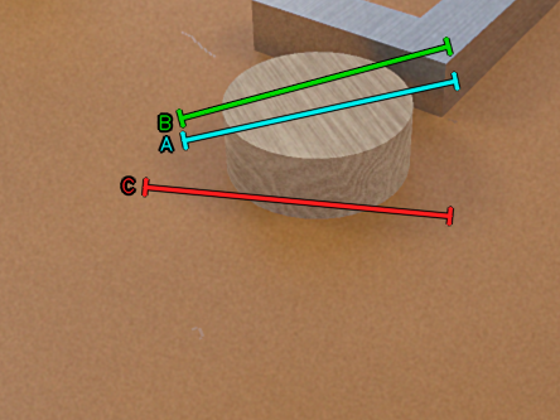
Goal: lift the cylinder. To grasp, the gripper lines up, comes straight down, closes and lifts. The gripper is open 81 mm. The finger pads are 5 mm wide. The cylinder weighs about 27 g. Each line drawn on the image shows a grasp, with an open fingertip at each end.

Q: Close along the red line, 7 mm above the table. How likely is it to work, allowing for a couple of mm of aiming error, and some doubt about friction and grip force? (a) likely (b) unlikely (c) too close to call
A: b
